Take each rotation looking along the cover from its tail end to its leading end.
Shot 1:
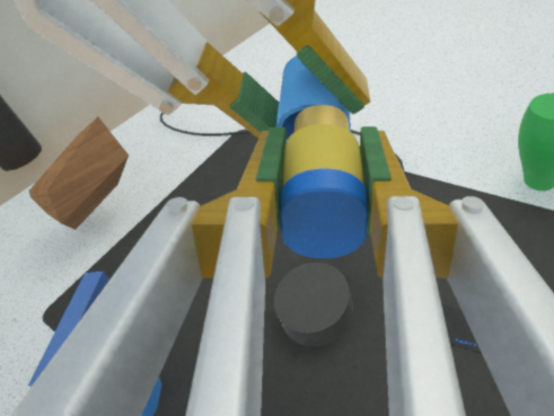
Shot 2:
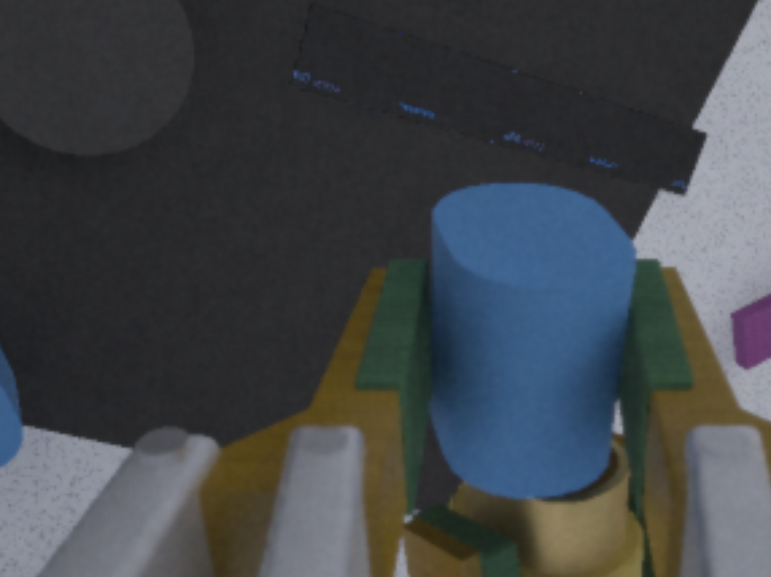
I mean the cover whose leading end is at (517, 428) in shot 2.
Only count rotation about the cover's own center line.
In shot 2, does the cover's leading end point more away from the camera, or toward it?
Away
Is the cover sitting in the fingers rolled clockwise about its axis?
No
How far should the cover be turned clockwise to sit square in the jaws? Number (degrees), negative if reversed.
16
